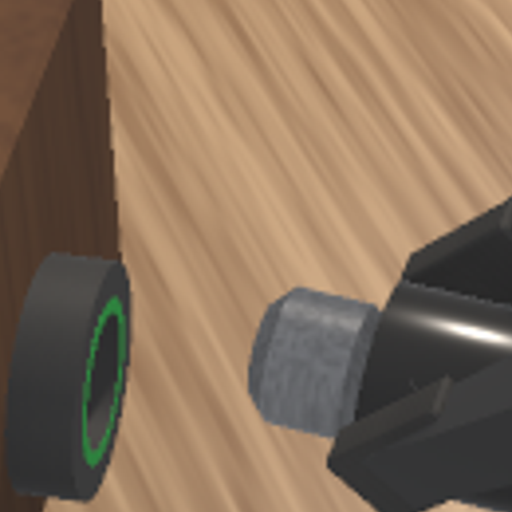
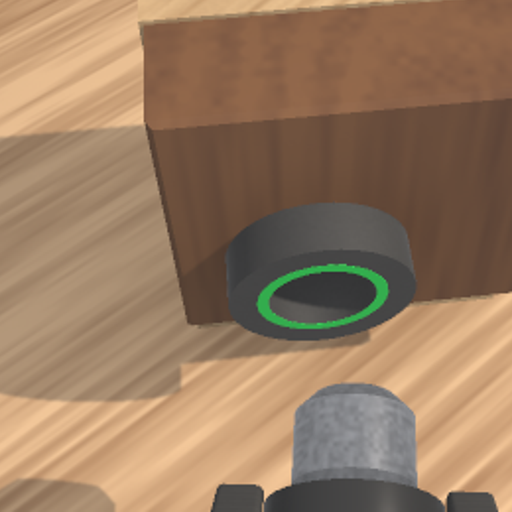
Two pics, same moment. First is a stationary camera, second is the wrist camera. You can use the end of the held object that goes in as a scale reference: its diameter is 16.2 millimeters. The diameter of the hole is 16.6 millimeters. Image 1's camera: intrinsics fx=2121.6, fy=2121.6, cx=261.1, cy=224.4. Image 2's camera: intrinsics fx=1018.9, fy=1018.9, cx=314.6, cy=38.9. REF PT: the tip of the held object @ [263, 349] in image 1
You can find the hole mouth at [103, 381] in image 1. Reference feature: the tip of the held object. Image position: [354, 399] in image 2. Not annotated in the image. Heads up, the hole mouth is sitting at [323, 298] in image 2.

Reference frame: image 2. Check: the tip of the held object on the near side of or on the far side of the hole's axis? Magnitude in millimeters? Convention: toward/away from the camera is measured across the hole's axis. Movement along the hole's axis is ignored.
Near side, 7 mm

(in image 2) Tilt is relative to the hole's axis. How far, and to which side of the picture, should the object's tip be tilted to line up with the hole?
8° to the left

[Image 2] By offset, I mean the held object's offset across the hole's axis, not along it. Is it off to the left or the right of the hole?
right

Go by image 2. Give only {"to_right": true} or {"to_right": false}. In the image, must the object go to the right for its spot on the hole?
{"to_right": false}

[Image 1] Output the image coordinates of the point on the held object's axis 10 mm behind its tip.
[346, 369]

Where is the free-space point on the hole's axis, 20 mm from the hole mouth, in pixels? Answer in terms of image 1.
[269, 404]

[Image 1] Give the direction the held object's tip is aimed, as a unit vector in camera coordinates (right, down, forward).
[-0.95, -0.22, 0.23]

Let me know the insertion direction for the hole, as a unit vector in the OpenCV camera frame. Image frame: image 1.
[-0.98, -0.12, 0.14]

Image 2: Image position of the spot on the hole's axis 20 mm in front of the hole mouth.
[339, 429]

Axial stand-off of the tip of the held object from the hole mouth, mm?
19 mm

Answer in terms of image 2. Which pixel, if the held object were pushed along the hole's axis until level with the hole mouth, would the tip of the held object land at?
[337, 274]

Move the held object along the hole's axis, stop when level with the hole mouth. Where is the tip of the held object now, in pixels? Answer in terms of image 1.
[104, 328]

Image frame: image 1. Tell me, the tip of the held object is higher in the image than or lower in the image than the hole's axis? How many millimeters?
Higher, 6 mm

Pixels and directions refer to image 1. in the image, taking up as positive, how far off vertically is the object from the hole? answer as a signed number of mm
+6 mm

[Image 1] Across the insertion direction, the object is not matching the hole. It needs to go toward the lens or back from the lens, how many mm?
Back from the lens, 4 mm.

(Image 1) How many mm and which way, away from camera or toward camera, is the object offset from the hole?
4 mm toward the camera.

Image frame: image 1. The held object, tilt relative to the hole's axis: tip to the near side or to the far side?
Far side

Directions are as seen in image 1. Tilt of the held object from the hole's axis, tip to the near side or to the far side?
Far side
